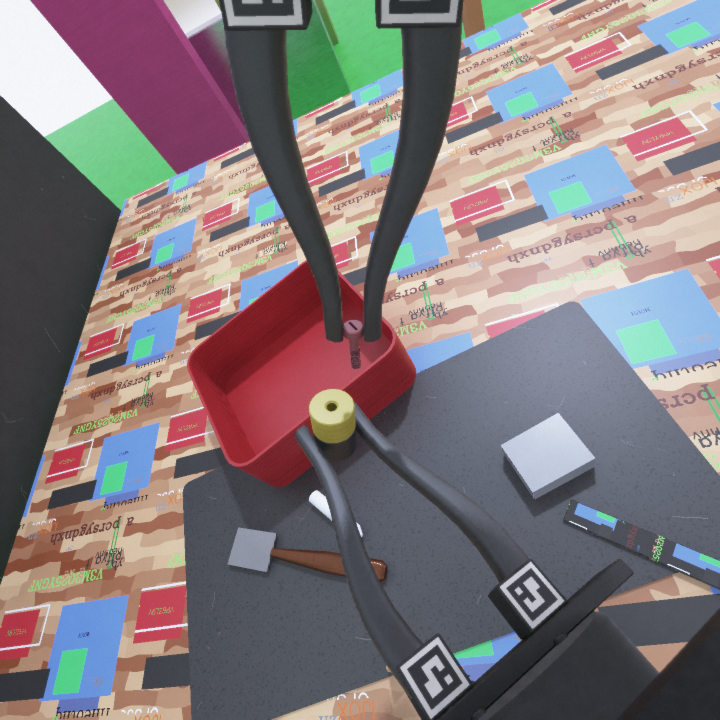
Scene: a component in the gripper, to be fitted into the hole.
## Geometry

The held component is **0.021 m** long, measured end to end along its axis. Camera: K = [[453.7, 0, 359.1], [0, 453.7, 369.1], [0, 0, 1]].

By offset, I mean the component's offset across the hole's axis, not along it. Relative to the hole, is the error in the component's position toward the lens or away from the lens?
Away from the lens
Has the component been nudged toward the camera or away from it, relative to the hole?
Away from it
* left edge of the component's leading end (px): [351, 366]
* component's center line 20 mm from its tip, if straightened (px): [354, 328]
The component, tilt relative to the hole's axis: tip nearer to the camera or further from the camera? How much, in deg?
nearer, 0.8°
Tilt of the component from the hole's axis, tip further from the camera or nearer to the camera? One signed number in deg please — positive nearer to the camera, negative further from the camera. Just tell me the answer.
+0.8
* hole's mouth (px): [331, 406]
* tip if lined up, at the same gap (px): [328, 381]
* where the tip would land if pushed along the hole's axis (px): [357, 390]
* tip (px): [356, 366]
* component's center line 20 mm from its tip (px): [353, 328]
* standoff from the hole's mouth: 15.2 mm
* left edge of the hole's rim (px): [326, 406]
